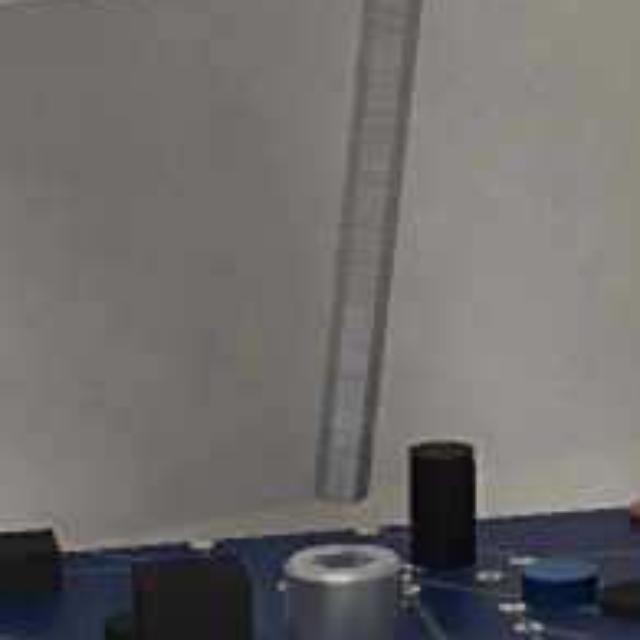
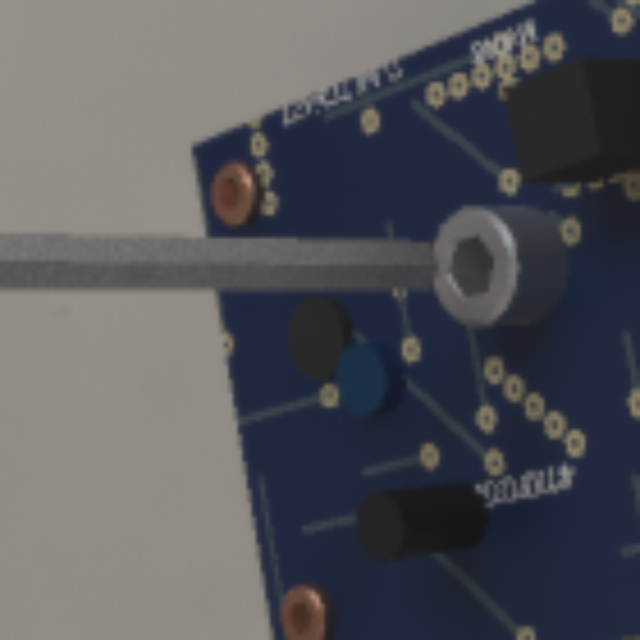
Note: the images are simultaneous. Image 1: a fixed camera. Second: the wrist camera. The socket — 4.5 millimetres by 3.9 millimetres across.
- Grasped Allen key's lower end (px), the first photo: (340, 497)
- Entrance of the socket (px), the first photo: (343, 559)
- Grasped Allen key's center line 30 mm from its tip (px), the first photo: (386, 61)
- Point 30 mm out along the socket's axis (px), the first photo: (331, 124)
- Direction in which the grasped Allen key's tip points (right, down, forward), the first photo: [-0.08, 0.91, 0.41]
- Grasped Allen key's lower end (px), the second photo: (424, 266)
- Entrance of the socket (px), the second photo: (470, 266)
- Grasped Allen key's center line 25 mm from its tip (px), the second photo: (99, 262)
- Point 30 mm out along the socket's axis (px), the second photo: (121, 278)
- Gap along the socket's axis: 4.5 mm
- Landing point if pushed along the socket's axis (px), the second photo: (471, 264)
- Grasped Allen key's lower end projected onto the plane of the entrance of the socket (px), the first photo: (341, 559)
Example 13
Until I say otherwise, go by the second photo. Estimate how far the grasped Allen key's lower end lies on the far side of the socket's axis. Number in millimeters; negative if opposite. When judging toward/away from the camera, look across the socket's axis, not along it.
-0.1
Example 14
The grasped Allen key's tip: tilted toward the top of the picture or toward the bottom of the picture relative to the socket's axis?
Down
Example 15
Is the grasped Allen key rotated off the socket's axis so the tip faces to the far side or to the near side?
Near side
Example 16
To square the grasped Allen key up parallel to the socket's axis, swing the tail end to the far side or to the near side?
Near side
